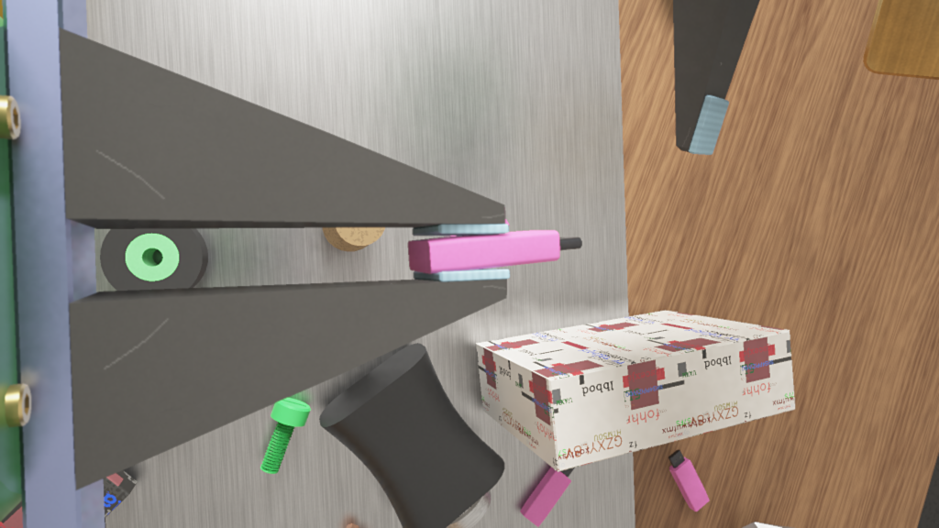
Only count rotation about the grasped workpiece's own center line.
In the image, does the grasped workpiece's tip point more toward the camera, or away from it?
away
